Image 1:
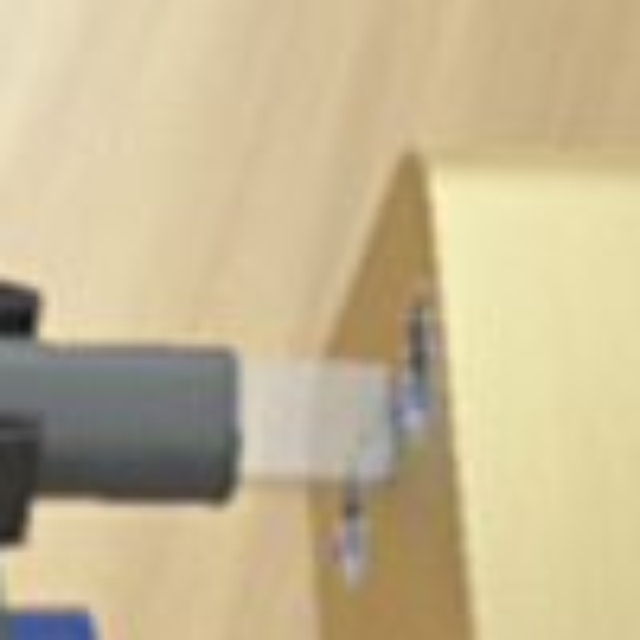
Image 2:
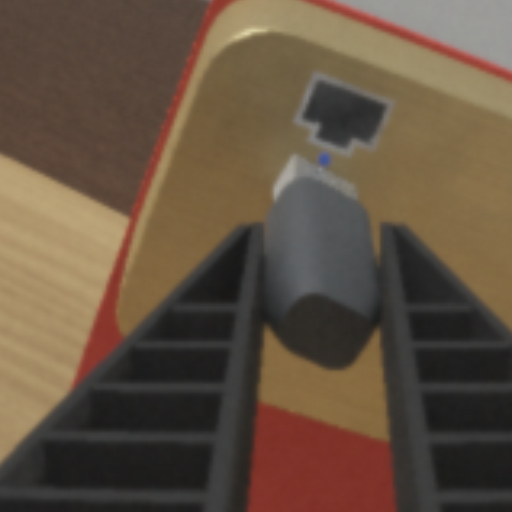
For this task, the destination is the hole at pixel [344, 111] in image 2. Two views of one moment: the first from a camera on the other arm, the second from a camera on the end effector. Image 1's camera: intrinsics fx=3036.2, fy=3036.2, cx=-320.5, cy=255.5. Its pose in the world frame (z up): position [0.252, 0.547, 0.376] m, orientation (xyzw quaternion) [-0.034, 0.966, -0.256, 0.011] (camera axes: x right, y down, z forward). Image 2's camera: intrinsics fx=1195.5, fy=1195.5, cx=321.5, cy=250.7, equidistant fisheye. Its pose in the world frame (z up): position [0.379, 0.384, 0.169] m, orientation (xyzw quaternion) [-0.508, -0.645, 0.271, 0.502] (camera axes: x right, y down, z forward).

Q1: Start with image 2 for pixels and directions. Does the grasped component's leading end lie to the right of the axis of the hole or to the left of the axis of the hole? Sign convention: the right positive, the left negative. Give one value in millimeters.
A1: -7
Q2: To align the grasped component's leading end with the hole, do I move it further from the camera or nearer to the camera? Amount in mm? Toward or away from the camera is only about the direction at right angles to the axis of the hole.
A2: Nearer, 12 mm
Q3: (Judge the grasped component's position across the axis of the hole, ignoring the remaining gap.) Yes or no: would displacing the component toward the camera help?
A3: Yes
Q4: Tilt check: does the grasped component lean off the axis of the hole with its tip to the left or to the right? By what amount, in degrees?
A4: Right, 1 degree
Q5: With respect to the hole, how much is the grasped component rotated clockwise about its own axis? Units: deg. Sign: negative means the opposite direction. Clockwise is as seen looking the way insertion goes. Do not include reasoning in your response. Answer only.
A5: 8
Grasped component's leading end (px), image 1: (387, 431)
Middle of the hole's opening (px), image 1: (419, 366)
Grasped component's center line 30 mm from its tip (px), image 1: (79, 422)
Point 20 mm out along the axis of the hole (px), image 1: (206, 359)
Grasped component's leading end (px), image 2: (314, 185)
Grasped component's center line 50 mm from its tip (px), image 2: (324, 330)
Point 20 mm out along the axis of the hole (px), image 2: (353, 150)
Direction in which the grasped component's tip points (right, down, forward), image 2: [-0.03, -0.42, 0.91]
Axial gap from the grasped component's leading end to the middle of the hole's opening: 0 mm
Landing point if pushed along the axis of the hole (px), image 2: (314, 184)
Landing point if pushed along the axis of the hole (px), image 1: (391, 431)
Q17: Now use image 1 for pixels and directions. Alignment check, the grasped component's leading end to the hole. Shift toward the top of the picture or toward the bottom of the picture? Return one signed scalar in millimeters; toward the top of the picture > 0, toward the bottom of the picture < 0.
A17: 6
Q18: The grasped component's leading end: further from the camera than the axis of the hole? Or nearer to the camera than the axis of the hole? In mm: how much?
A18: Further, 12 mm
